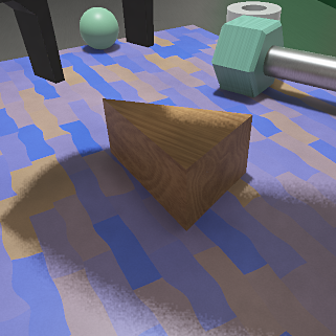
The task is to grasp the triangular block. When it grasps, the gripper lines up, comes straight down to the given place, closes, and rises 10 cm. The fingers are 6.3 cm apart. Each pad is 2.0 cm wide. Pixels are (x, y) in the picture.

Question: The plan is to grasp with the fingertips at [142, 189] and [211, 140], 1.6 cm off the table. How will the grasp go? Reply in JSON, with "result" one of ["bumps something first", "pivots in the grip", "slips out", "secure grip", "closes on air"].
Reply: {"result": "secure grip"}
